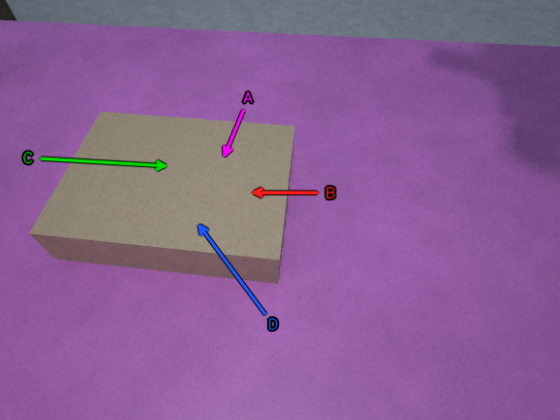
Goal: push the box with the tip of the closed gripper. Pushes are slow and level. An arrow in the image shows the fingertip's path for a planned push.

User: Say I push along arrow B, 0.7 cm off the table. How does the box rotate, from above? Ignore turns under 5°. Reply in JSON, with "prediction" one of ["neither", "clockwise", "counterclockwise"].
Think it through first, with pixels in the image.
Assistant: The push goes from (316, 192) to (254, 192).
In the image, it goes mostly left.
The center of mass is at (180, 189). Projected to the push's height, it's at (182, 195).
The push's line passes through the center of mass.
Pushing left, through the center of mass, slides it with almost no turn.
Answer: {"prediction": "neither"}
